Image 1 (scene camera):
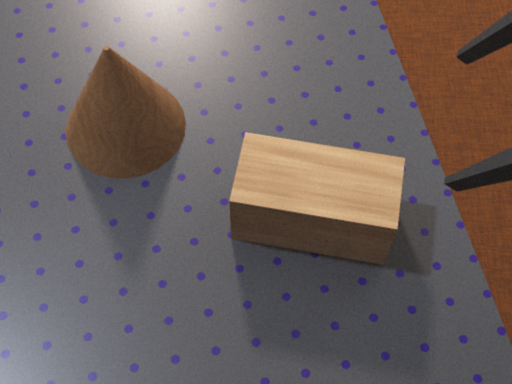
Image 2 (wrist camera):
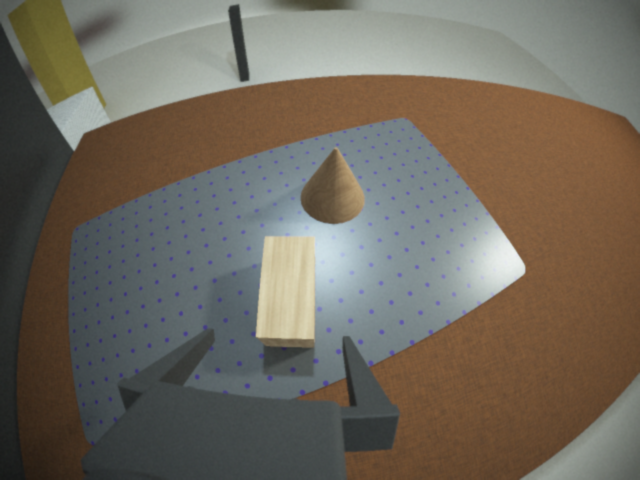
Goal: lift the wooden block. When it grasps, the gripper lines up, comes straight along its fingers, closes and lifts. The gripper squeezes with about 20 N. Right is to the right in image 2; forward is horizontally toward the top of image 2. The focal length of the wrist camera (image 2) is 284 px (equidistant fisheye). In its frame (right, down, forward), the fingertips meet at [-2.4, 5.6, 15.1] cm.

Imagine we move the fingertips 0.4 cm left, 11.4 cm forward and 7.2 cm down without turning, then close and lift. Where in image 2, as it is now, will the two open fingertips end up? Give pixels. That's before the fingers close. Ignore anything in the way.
[252, 232] and [328, 233]

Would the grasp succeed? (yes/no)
no
